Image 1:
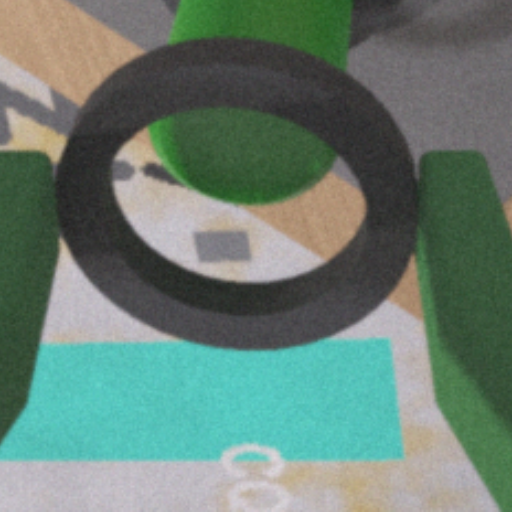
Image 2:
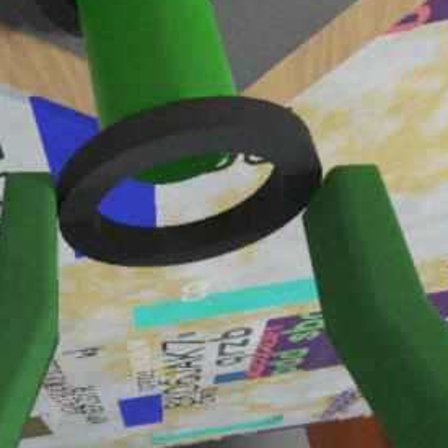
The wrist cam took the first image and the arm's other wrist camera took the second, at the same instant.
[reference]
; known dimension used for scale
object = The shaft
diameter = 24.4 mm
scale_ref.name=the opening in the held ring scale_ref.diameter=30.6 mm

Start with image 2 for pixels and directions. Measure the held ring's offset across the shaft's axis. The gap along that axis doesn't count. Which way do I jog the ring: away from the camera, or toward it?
away
